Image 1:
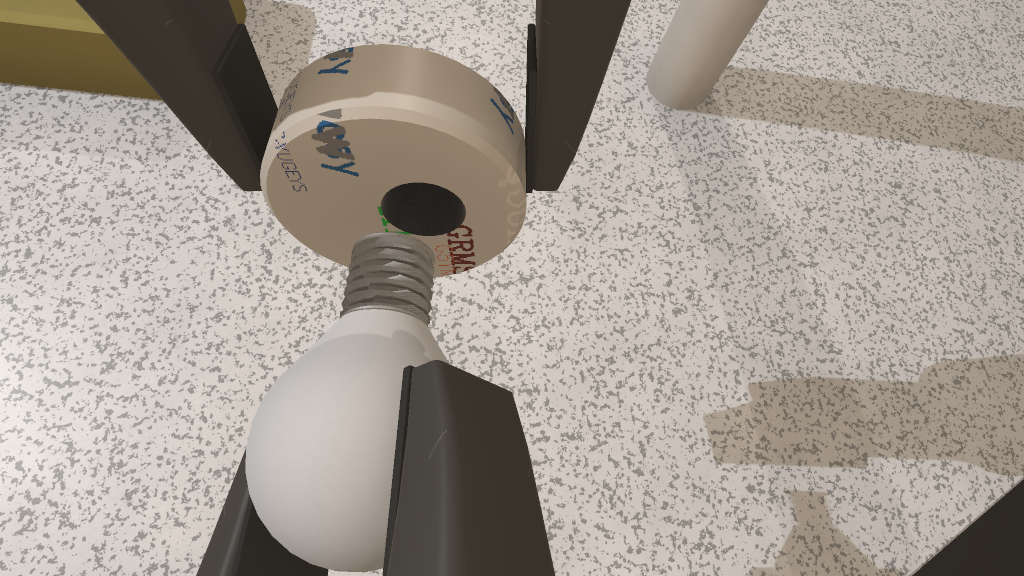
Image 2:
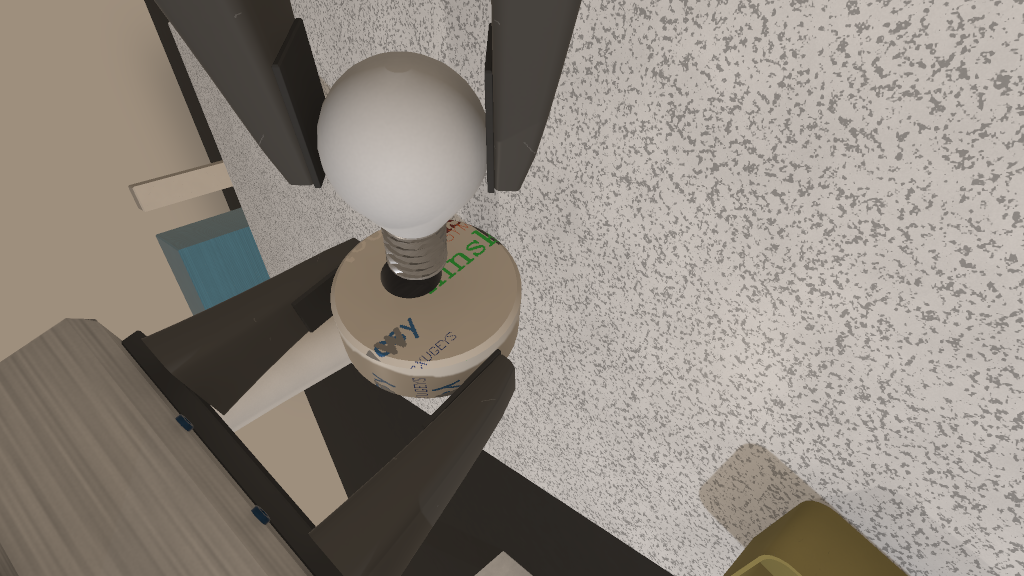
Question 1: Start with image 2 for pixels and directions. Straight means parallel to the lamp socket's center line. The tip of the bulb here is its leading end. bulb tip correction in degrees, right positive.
2

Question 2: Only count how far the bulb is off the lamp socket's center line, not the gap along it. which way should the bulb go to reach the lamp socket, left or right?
left

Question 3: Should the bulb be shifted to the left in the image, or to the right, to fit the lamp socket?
It should be shifted to the left.

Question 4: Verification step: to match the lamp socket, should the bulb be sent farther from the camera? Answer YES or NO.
YES

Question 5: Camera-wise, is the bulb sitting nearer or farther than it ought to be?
nearer

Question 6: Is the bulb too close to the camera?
Yes.
